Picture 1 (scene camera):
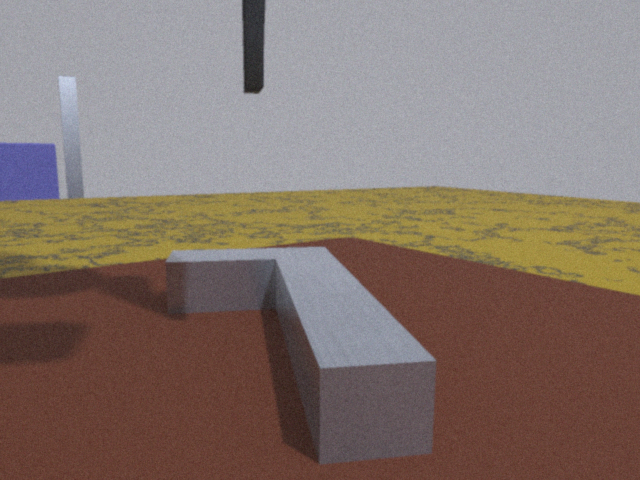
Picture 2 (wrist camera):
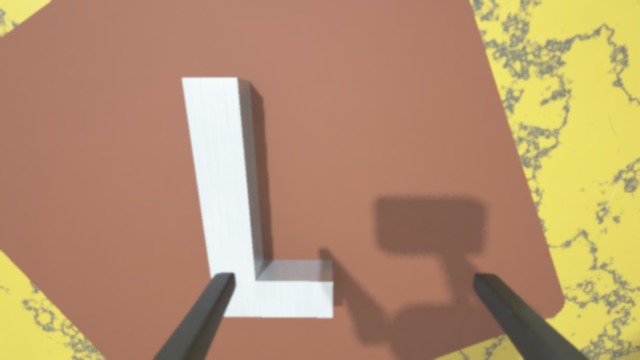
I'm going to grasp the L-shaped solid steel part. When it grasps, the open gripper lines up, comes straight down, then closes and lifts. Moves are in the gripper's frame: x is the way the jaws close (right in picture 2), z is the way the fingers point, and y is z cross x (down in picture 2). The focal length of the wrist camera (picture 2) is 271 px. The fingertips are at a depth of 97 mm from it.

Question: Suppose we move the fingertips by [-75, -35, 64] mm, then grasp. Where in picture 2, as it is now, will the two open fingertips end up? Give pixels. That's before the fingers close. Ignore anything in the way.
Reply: [132, 151] and [285, 150]

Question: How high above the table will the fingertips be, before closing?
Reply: 35 mm

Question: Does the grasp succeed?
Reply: No

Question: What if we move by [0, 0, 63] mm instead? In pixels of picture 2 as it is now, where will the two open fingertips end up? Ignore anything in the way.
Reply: [269, 210] and [416, 210]

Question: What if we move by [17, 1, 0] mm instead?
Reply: [284, 281] and [522, 282]

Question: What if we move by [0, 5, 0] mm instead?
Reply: [237, 292] and [470, 293]

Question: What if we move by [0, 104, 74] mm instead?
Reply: [281, 334] and [398, 335]
